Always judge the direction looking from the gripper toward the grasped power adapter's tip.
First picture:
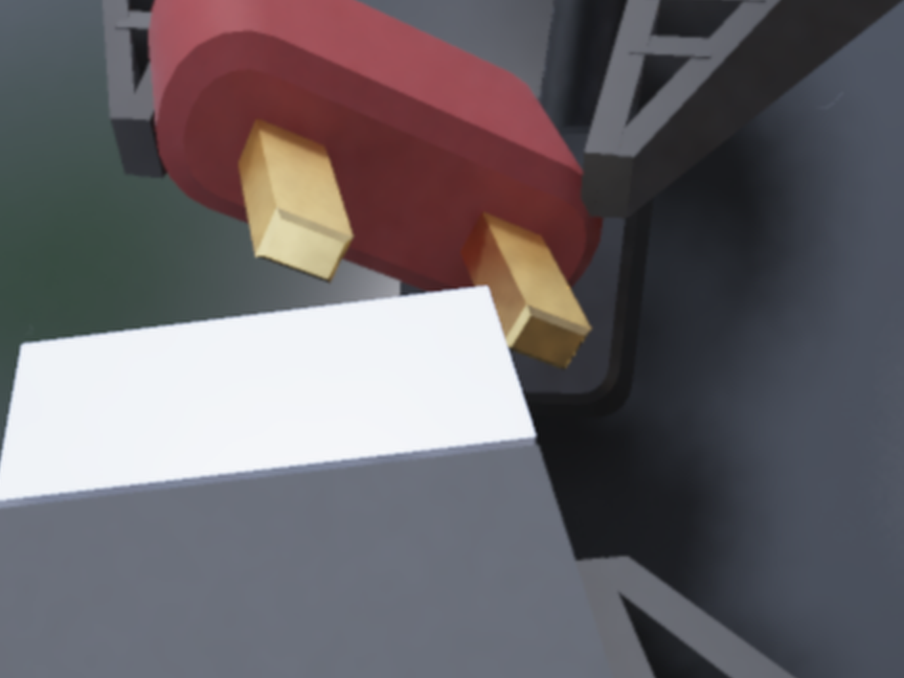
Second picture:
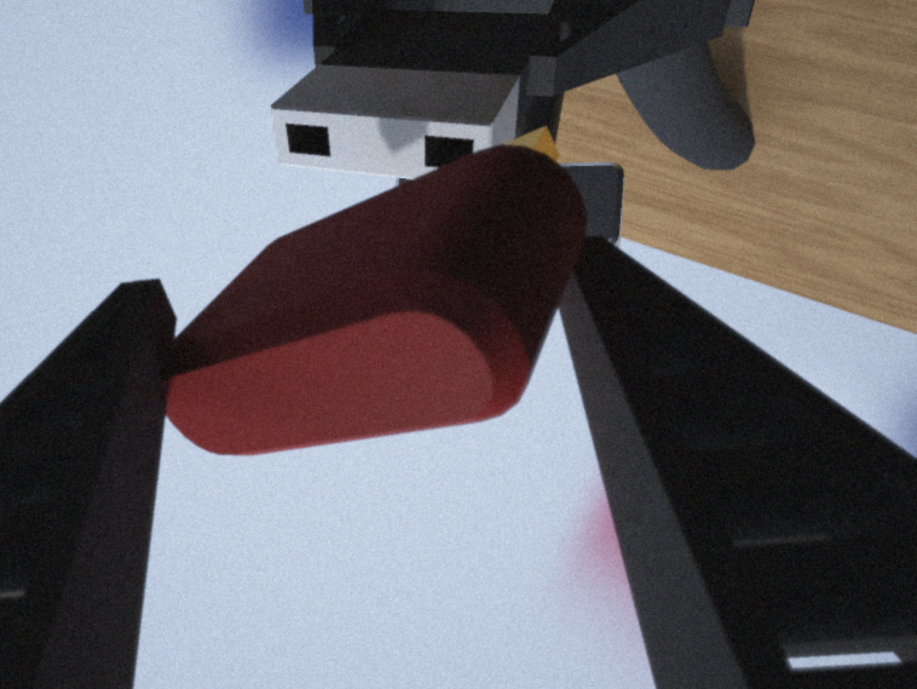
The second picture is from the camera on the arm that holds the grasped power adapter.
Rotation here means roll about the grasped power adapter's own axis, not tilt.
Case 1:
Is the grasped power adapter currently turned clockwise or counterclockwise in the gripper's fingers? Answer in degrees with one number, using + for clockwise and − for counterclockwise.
-28
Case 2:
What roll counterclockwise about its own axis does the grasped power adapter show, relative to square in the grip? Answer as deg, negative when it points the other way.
+28
